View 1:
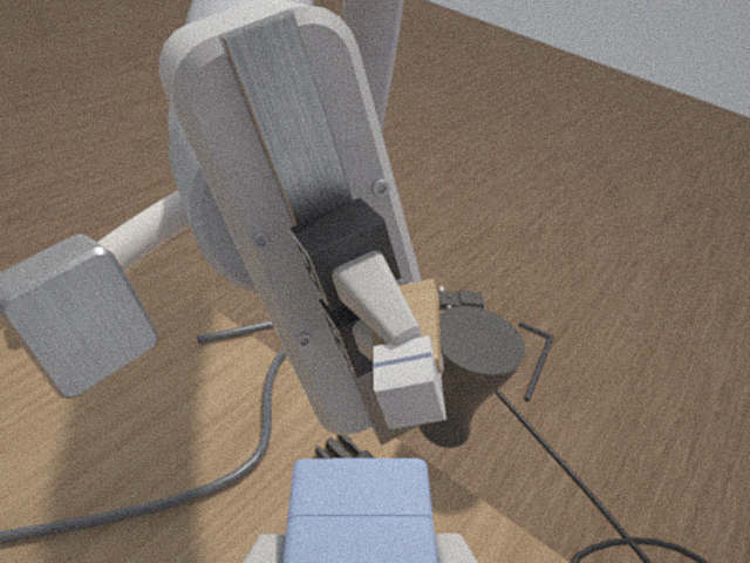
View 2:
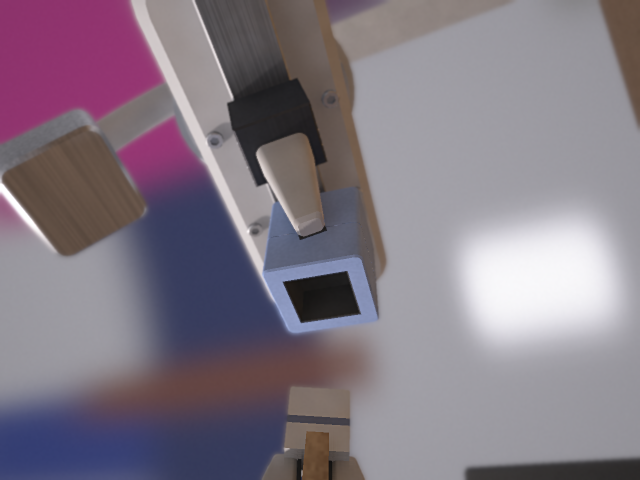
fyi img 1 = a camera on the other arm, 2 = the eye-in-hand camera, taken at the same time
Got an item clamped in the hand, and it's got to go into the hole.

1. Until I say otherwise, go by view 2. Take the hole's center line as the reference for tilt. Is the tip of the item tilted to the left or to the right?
The tip is tilted to the right.
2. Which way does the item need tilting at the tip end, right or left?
Left
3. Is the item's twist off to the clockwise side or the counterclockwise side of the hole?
clockwise
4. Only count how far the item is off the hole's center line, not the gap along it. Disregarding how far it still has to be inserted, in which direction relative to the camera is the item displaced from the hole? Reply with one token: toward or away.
away
